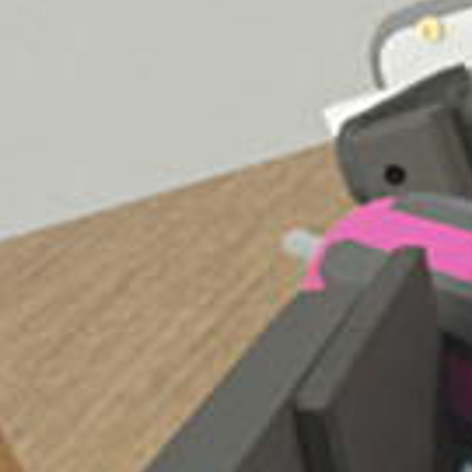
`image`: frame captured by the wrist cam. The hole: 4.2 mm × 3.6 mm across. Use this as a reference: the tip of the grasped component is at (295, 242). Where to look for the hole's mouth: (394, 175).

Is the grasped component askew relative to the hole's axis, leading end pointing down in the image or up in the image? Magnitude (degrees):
7 degrees down
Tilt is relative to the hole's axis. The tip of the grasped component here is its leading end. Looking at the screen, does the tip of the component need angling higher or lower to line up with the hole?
Higher
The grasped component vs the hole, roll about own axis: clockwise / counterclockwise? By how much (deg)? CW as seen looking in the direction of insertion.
Can't tell exactly from this view: probably between 14 degrees clockwise and 23 degrees counterclockwise. A closer look or another angle would help.
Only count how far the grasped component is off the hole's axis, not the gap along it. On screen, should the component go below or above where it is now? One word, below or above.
below
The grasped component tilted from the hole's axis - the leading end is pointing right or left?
left
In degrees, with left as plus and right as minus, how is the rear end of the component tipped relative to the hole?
-31°
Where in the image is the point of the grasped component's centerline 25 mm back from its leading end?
(340, 262)
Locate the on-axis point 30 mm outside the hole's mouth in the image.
(335, 218)
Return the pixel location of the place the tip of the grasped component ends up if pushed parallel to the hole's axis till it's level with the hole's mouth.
(403, 166)
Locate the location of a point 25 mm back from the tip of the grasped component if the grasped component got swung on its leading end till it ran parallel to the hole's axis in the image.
(219, 296)
